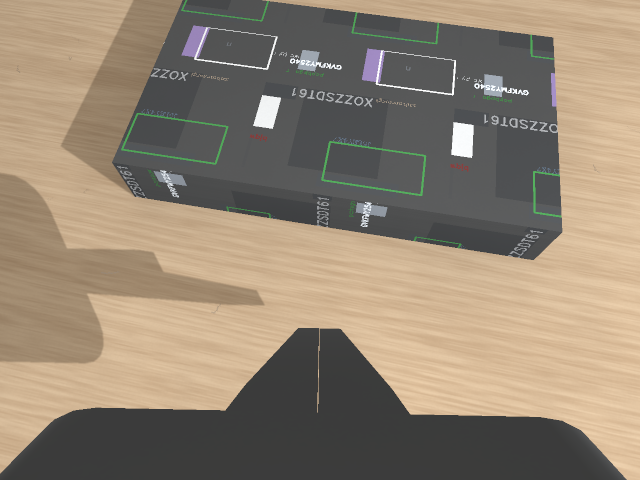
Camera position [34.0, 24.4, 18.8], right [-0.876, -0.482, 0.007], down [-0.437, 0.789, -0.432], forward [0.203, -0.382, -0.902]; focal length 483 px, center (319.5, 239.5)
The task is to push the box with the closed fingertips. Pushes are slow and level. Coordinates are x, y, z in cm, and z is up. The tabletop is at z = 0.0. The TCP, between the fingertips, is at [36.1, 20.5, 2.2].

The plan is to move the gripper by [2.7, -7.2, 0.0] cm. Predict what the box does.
It slides along with almost no turn.

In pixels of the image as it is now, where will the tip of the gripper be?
[346, 154]
